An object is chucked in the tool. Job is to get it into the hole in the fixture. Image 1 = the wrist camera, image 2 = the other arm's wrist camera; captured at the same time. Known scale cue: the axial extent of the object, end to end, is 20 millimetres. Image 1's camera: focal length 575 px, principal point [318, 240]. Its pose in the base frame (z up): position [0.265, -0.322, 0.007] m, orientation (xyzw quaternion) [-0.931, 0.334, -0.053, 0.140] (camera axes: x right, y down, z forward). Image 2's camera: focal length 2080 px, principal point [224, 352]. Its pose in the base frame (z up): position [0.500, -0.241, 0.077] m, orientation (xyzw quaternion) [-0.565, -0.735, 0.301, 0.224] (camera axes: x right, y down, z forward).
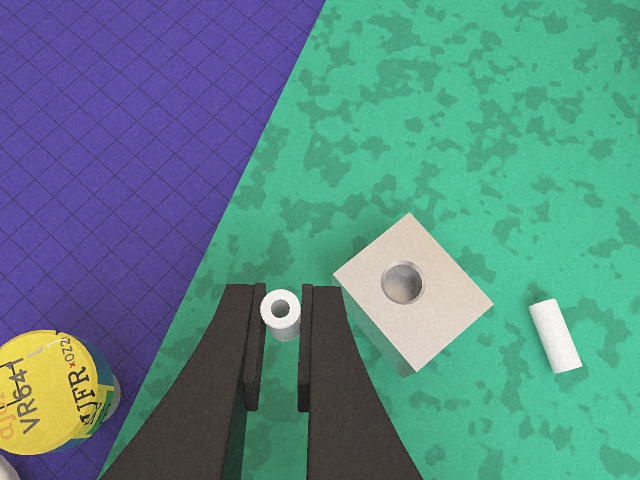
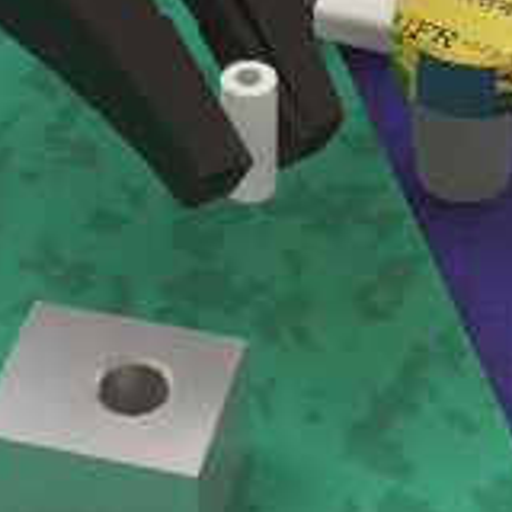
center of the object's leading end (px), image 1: [285, 324]
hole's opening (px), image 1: [403, 282]
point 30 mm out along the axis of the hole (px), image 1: [423, 250]
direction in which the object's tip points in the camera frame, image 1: [0.00, 0.30, 0.96]
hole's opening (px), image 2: [133, 385]
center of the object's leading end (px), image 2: [249, 184]
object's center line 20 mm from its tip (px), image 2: [249, 79]
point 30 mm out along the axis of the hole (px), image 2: [124, 232]
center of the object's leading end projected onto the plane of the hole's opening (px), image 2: [249, 250]
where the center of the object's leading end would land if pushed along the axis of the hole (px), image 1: [288, 332]

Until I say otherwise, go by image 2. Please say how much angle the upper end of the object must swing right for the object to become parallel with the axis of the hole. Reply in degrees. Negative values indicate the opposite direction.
0

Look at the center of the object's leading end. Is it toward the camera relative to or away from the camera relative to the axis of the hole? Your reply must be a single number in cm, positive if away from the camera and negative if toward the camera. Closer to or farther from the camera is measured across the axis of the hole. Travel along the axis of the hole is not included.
2.8

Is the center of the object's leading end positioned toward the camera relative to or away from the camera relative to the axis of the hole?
away

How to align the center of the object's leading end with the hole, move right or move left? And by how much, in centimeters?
left, 1.8 cm

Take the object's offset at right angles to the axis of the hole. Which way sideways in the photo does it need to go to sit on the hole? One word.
left
